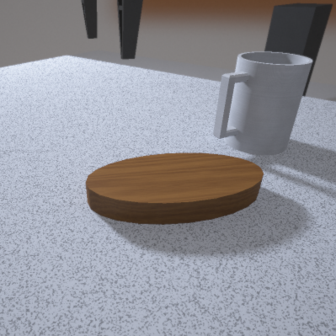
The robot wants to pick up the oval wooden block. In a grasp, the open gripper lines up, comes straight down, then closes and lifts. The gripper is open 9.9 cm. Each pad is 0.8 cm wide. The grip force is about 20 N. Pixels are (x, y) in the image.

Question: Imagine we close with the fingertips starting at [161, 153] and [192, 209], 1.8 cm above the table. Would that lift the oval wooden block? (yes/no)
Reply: yes
